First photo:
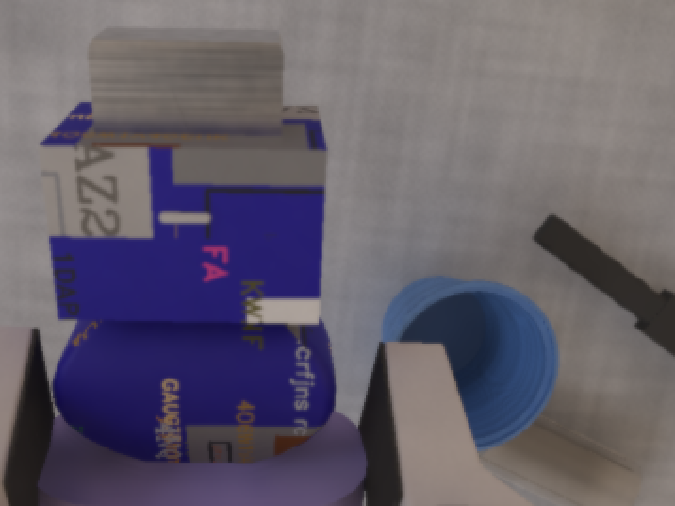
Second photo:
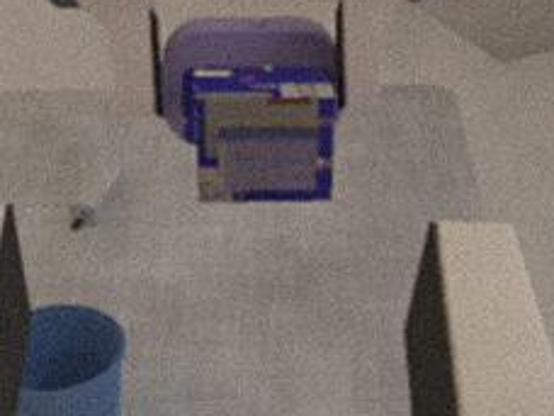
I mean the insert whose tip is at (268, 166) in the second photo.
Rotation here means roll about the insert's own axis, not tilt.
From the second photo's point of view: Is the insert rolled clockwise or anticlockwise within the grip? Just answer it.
Clockwise

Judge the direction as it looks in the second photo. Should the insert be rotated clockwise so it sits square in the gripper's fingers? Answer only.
No

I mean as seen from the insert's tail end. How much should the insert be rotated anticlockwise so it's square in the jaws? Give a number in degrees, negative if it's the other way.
-3
